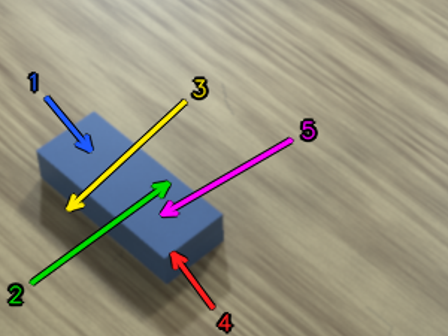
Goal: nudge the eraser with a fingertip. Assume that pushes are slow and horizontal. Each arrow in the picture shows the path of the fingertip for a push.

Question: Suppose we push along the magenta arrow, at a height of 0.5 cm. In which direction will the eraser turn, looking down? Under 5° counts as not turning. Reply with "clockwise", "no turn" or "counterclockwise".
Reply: clockwise
